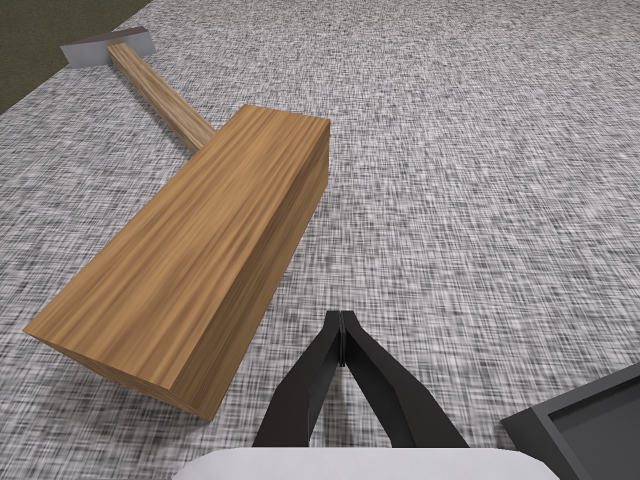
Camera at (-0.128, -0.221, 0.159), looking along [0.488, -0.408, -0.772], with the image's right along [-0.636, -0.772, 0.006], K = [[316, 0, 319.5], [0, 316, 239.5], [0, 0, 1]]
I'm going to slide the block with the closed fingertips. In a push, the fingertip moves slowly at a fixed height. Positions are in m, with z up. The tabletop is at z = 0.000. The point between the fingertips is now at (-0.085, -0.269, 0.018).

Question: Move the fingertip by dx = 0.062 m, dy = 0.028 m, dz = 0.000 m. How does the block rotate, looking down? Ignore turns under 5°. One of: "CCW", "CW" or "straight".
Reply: CW

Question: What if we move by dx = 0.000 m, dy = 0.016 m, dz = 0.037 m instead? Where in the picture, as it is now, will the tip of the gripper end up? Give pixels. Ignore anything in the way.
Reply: (312, 308)
